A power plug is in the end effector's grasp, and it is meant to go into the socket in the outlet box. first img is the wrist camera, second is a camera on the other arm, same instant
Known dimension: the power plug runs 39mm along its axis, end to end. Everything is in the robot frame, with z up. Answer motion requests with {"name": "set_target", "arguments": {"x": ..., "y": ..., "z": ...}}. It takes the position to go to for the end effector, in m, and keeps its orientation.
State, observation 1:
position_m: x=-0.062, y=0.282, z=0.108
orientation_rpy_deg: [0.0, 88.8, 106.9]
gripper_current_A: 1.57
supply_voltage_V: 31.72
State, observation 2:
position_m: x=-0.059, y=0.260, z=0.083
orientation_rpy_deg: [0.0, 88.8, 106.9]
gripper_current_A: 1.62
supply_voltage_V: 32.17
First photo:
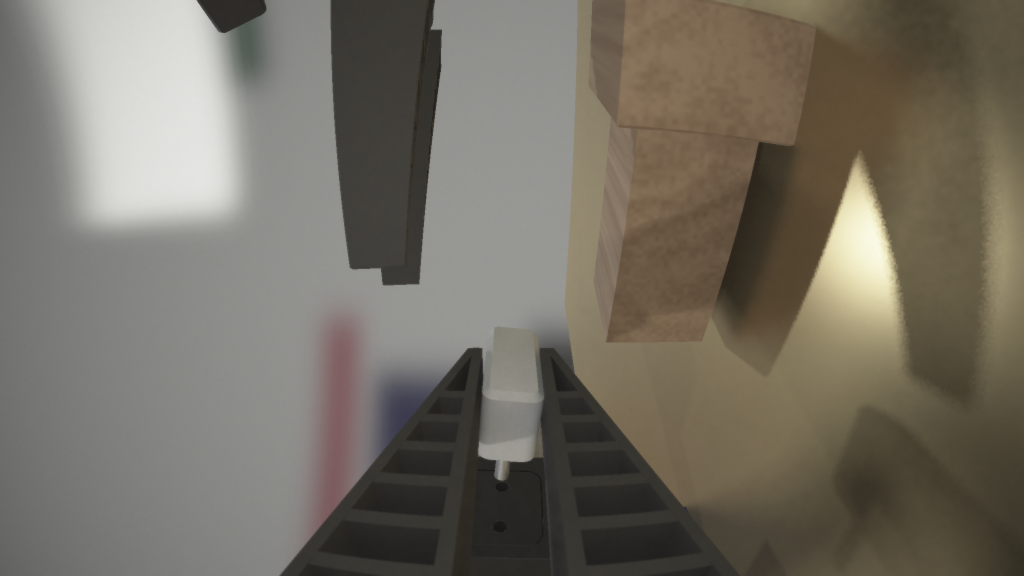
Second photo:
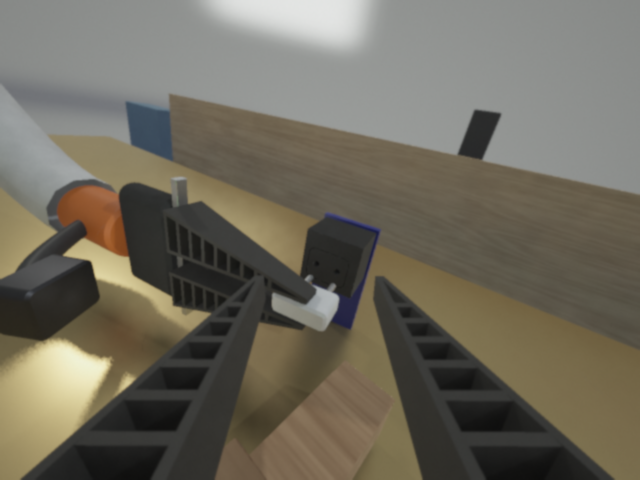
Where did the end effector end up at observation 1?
x=-0.062, y=0.282, z=0.108
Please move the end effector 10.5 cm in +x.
{"name": "set_target", "arguments": {"x": 0.046, "y": 0.260, "z": 0.083}}
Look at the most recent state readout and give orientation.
[0.0, 88.8, 106.9]
